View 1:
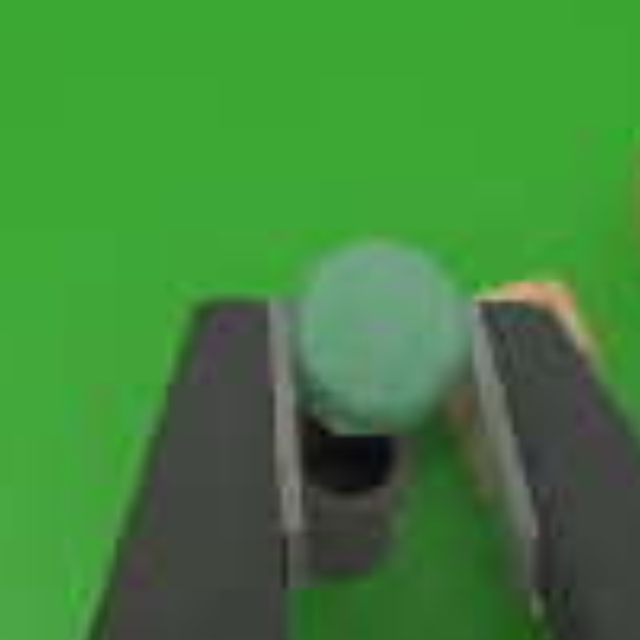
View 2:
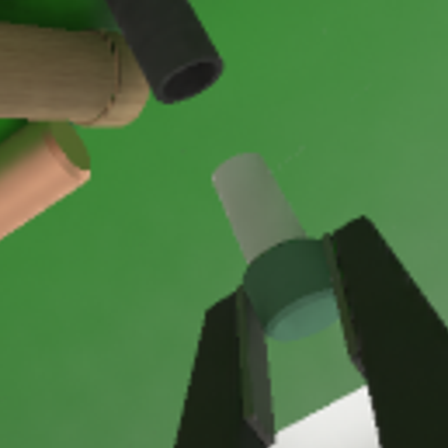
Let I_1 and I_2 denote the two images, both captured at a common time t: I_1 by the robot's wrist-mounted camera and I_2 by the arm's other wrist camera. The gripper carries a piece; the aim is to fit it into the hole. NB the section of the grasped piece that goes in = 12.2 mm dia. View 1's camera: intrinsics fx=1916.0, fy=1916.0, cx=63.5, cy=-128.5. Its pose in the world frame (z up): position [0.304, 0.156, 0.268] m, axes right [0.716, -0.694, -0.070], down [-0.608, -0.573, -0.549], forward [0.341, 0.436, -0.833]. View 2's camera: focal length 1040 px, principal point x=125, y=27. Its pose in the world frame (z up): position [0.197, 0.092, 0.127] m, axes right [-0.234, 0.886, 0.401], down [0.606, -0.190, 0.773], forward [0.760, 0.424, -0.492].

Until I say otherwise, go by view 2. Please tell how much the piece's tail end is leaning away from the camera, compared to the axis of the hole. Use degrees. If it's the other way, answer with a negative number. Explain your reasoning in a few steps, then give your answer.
If it were straight, the piece would be seen about 70° from end-on
It's seen about 62° from end-on
Its tail end leans 70 - 62 = 8° toward the camera, so its tip points away from the camera
Answer: -8
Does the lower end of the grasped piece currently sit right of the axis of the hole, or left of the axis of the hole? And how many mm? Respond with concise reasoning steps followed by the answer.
Tip at x=237, y=169, hole at x=189, y=80
Gap along the axis ≈ 22.0 mm
Pushed straight in, it lands at x=189, y=80
Its miss has a component of 0.1 px left
Scale that way ≈ 4.81 px/mm
Offset = 0.1 / 4.81 = 0.0 mm
Answer: 0.0 mm
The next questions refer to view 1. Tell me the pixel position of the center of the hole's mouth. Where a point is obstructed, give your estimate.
x=346, y=445
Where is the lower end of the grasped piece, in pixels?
x=356, y=386
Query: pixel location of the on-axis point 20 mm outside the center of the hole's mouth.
x=355, y=391
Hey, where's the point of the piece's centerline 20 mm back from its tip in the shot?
x=369, y=352
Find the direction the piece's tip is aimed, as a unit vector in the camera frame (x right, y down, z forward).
[0.07, 0.42, 0.91]
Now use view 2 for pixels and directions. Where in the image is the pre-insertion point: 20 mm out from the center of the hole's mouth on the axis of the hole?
x=233, y=161
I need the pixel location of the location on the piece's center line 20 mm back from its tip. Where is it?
x=280, y=256
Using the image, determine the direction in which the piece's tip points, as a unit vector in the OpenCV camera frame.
[-0.33, -0.72, 0.61]
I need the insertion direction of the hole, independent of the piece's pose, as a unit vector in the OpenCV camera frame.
[-0.40, -0.77, 0.49]
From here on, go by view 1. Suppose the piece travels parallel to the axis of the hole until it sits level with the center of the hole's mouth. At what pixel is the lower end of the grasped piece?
x=346, y=445
